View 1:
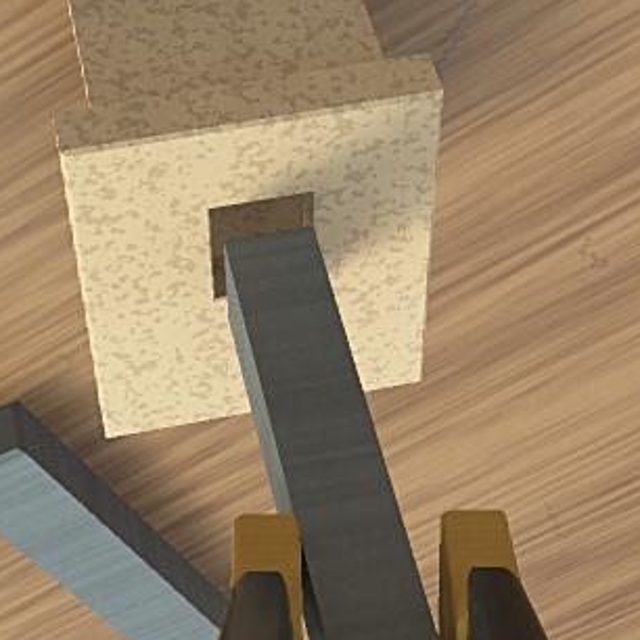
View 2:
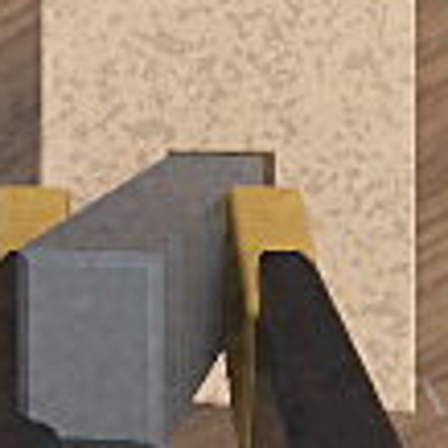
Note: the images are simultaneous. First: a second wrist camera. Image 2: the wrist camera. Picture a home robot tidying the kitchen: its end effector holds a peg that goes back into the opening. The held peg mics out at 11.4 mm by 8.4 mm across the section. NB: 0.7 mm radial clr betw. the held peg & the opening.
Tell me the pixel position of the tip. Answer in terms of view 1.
[268, 268]
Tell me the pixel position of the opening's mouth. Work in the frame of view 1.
[263, 247]
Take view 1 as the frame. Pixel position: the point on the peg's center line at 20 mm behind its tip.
[315, 437]
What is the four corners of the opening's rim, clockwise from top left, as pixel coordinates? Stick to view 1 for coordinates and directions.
[209, 210], [314, 192], [314, 282], [215, 300]
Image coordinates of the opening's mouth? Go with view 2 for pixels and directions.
[219, 223]
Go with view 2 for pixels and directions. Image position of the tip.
[216, 217]
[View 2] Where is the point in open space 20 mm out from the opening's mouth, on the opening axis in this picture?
[191, 252]
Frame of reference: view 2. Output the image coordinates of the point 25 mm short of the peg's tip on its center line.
[181, 254]
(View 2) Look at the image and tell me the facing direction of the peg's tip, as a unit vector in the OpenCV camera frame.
[0.20, 0.01, 0.98]
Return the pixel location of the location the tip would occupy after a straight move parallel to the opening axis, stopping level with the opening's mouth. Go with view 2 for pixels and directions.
[219, 215]
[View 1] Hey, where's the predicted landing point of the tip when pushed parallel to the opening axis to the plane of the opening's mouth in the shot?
[264, 252]
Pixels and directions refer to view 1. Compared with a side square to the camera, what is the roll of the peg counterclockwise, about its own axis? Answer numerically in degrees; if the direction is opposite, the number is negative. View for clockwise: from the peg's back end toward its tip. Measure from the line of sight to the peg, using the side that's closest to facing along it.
-9
